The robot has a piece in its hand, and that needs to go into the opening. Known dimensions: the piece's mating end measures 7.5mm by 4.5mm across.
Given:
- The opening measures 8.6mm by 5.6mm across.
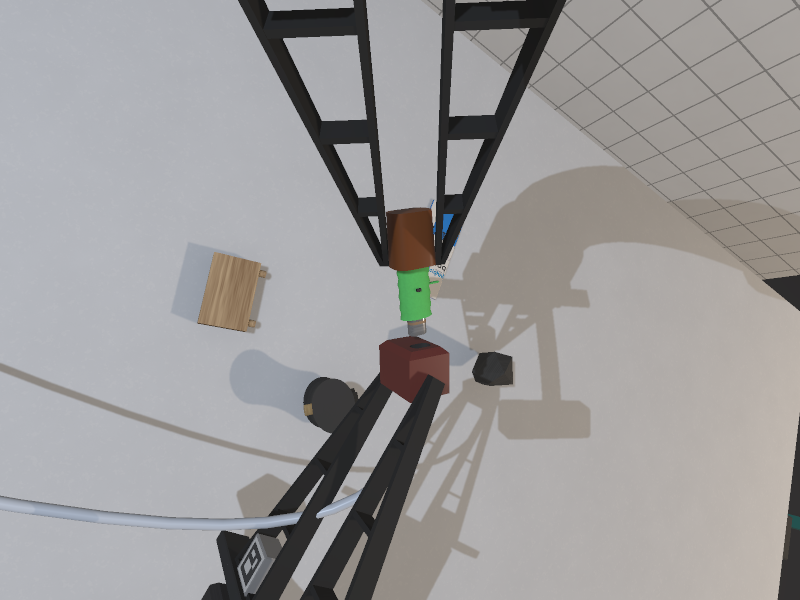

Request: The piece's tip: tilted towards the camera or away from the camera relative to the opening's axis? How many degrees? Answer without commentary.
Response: 8° away
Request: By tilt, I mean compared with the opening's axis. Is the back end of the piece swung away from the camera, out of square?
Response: No
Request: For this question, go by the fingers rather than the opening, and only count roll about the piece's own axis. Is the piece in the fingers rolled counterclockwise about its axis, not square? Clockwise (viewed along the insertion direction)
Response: yes
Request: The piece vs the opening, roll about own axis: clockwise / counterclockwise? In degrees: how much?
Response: 5° clockwise
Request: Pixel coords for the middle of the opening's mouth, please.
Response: (420, 345)
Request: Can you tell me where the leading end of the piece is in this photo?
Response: (417, 333)
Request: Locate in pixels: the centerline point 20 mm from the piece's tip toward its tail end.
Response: (414, 285)
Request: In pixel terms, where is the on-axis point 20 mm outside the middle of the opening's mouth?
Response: (419, 294)
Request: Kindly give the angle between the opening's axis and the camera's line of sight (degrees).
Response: 74
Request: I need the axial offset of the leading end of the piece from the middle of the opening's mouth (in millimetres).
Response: 3.9
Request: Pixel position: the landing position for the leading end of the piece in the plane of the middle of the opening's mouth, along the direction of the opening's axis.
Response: (417, 343)
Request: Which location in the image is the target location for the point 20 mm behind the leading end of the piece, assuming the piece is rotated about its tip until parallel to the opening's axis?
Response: (416, 283)
